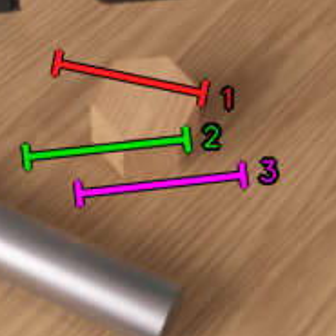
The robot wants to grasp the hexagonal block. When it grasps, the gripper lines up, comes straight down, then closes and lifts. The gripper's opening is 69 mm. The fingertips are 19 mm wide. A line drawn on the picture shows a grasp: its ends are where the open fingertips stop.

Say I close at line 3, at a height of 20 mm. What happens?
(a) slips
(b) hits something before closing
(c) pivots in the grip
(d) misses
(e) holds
d
